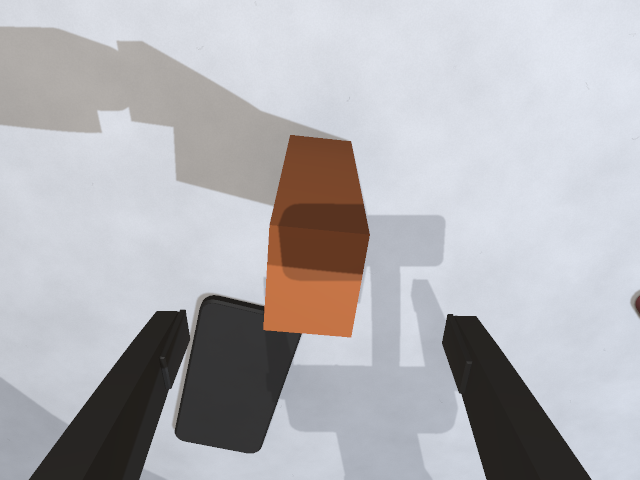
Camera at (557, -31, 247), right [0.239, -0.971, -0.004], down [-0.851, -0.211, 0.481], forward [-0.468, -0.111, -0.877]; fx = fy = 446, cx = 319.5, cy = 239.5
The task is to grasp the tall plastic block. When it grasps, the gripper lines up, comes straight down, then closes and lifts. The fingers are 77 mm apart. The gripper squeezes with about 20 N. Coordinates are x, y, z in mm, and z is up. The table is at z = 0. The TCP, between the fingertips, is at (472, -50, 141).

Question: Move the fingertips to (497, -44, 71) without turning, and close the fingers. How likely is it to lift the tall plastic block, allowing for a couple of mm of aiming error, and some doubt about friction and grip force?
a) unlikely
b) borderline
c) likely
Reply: b

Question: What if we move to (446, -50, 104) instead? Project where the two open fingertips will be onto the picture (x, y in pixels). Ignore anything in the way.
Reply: (206, 315) and (397, 318)

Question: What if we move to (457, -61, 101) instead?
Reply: (237, 293) and (430, 296)

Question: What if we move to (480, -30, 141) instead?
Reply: (119, 289) and (387, 294)

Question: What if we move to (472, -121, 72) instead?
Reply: (385, 255) and (553, 257)
